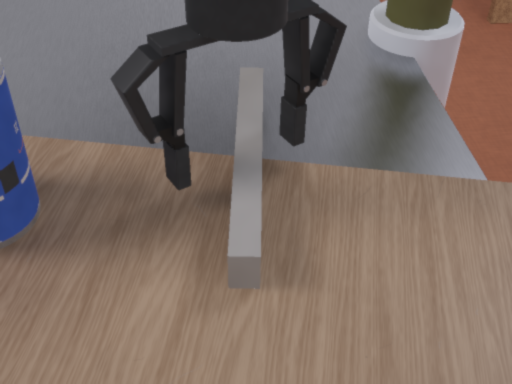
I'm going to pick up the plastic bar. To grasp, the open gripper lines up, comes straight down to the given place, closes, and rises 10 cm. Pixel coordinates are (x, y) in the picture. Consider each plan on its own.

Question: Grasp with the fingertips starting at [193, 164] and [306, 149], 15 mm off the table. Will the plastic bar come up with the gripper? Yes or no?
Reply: Yes

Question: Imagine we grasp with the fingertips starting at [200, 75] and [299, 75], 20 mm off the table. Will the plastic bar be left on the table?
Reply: No.

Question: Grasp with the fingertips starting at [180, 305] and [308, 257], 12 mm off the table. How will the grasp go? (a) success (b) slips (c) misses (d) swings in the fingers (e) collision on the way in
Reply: b

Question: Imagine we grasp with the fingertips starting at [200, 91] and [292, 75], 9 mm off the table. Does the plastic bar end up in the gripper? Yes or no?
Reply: No

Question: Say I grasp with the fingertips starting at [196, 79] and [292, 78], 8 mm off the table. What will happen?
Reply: The fingers miss it, and close on air.

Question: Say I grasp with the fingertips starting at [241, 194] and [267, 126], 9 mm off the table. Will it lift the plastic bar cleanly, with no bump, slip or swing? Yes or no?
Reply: No

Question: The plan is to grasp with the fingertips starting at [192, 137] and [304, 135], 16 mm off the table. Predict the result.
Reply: It's held firmly, and lifts cleanly.

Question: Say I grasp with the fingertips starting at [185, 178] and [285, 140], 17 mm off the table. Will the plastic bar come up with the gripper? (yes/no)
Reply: yes

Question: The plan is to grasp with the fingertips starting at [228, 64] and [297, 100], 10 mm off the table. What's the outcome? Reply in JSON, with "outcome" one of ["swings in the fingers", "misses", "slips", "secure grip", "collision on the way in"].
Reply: {"outcome": "slips"}

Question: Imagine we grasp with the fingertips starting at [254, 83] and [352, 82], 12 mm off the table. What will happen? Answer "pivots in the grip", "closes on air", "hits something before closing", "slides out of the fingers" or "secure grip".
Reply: hits something before closing

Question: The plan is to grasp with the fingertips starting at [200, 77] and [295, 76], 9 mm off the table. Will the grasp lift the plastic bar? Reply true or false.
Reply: false
